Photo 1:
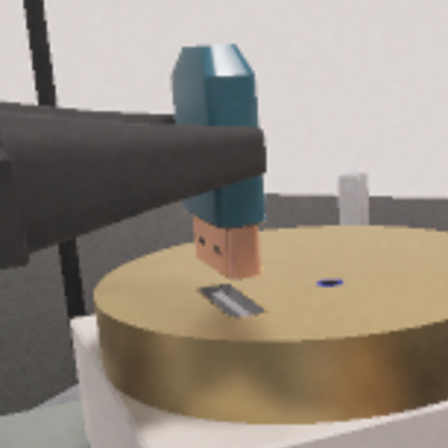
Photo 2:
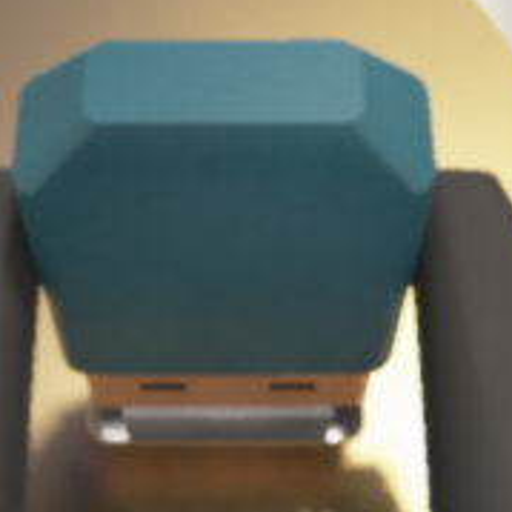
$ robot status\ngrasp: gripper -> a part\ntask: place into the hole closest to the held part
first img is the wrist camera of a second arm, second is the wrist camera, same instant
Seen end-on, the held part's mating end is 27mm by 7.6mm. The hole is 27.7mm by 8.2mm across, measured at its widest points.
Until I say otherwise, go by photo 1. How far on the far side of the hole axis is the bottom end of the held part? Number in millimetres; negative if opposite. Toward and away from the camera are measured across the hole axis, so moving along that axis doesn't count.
-0.1

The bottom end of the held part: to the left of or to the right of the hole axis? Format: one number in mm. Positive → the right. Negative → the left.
0.0

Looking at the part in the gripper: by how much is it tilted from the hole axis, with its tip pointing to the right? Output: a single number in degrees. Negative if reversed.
0

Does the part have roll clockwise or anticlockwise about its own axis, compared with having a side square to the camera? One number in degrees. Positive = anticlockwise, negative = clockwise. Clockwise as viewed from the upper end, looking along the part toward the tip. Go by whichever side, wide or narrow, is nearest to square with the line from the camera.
17
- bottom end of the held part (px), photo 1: (227, 265)
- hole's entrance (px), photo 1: (230, 299)
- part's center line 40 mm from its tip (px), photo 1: (211, 83)
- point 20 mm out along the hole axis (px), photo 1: (223, 213)
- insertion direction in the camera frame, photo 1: [0.05, 0.96, 0.28]
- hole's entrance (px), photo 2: (227, 403)
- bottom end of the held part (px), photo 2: (228, 372)
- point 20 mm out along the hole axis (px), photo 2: (228, 319)
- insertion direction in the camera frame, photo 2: [0.00, 0.61, 0.79]
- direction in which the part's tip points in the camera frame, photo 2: [0.01, 0.61, 0.79]
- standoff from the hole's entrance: 8.1 mm
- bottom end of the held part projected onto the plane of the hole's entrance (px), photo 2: (228, 404)
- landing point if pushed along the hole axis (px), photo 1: (230, 300)

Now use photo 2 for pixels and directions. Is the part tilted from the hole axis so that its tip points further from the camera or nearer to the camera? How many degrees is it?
0°
